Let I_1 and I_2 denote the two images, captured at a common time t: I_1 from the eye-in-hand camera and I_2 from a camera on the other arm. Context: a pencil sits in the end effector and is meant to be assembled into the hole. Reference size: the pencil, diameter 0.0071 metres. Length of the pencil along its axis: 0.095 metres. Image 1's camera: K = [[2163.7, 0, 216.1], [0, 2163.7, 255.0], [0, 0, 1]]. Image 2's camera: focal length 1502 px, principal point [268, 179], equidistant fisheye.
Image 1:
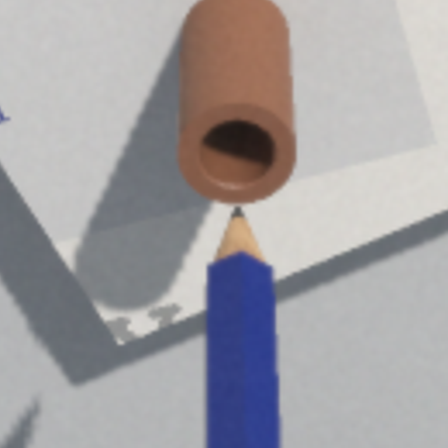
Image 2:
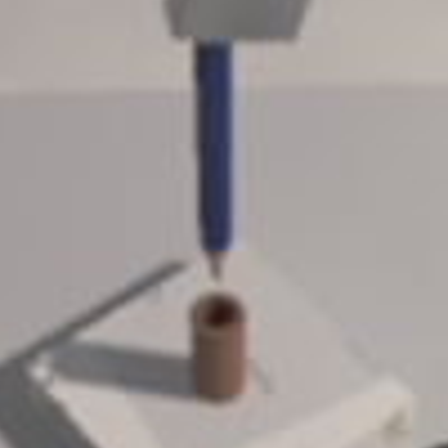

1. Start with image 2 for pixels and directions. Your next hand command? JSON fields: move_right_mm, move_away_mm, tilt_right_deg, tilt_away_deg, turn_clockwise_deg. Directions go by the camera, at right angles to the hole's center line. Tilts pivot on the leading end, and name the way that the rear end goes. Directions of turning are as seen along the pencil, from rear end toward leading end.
{"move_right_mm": -0.1, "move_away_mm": 0.0, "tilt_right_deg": 0, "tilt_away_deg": 0, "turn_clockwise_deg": 0}

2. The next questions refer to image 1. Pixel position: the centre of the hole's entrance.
[236, 154]

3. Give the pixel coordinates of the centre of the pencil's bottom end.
[237, 209]

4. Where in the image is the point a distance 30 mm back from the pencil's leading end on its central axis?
[241, 398]

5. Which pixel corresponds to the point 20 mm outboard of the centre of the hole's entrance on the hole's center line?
[238, 265]

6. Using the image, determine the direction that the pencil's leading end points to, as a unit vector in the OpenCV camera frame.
[0.00, -0.56, 0.83]

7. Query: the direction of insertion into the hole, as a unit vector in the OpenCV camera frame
[0.00, -0.56, 0.83]

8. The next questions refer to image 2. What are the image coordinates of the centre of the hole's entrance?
[217, 313]

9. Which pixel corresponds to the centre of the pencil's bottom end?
[217, 282]

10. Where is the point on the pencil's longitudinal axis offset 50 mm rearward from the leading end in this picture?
[213, 106]

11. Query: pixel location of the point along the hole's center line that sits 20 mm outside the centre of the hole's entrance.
[216, 251]

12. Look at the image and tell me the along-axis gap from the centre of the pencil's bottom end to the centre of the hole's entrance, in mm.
10.4 mm

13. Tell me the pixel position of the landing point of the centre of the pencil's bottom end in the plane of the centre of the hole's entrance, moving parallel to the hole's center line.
[217, 313]

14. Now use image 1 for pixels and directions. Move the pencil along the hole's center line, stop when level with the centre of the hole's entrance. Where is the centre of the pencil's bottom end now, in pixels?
[236, 153]
